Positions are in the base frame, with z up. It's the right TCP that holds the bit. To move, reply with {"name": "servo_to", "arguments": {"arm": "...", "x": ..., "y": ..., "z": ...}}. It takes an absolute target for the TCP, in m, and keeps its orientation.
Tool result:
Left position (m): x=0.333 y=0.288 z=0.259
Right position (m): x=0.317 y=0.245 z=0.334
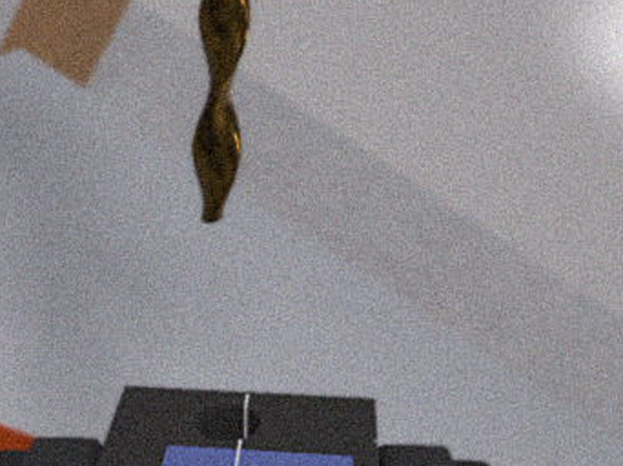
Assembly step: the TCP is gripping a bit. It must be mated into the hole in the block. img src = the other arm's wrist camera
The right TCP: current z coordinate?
0.334 m

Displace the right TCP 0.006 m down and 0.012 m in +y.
{"name": "servo_to", "arguments": {"arm": "right", "x": 0.317, "y": 0.257, "z": 0.328}}
